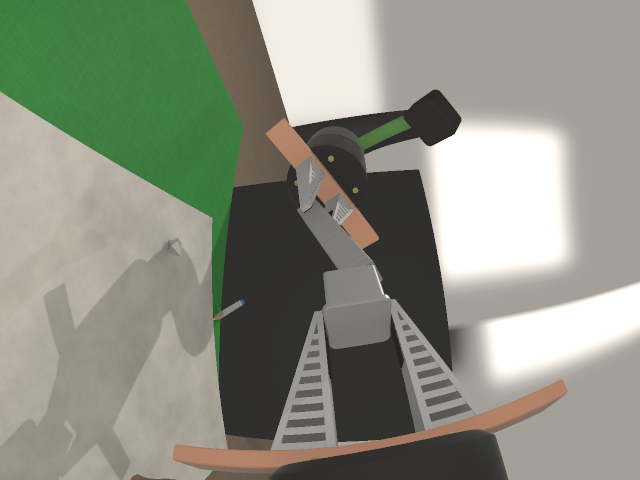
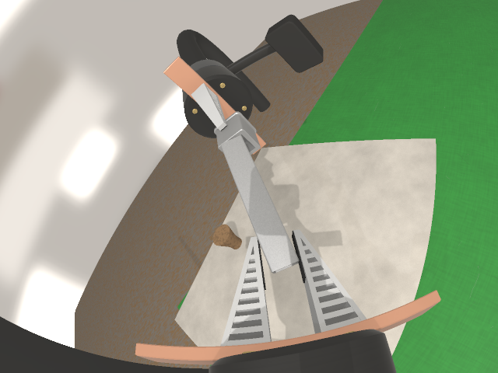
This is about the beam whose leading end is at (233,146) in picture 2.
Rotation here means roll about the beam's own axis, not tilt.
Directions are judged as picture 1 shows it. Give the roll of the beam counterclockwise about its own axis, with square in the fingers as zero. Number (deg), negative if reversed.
-7.0
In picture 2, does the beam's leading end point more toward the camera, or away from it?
Away
